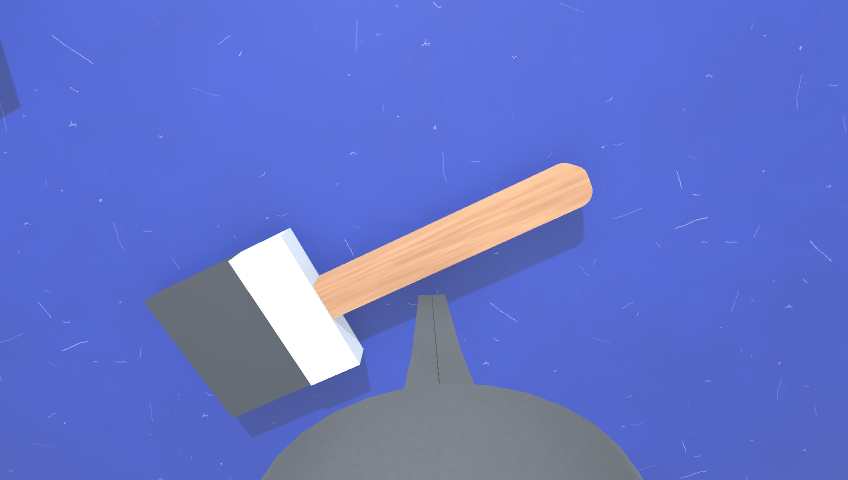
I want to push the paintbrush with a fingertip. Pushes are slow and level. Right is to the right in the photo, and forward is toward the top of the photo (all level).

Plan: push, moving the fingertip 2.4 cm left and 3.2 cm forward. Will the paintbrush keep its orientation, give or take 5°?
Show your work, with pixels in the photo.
The push goes from (431, 305) to (375, 237).
In the photo, it goes mostly up.
The center of mass is at (322, 298).
The push's line passes right of the center of mass.
Pushing up, right of the center of mass, turns it counterclockwise.
Answer: No

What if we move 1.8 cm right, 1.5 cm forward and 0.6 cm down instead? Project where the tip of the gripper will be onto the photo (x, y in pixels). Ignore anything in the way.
(469, 268)
